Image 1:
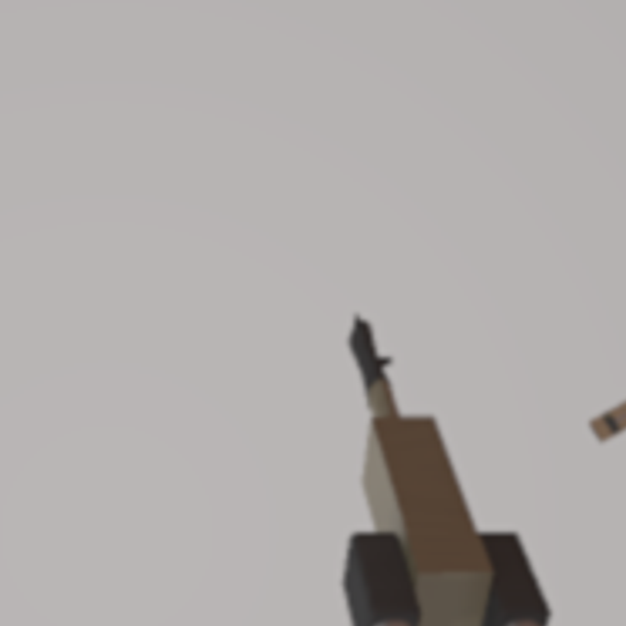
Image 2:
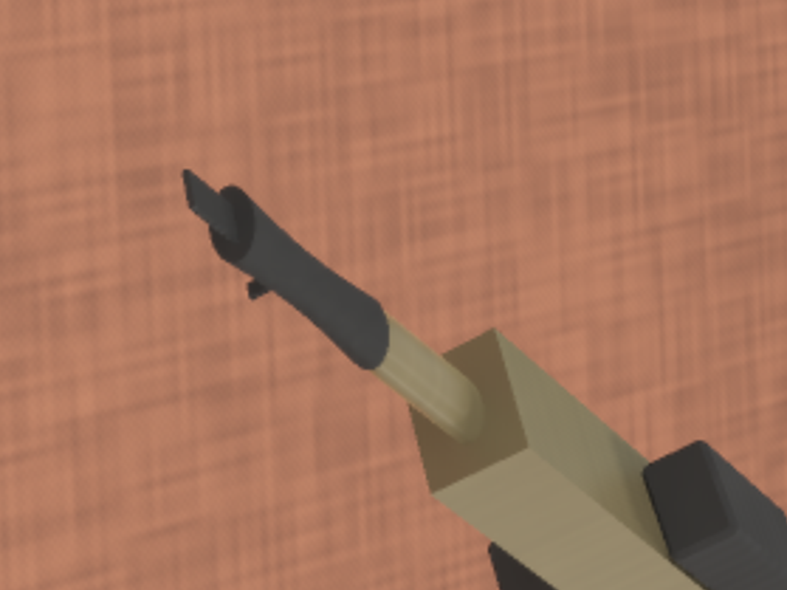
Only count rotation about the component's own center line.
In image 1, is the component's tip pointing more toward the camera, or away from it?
Away
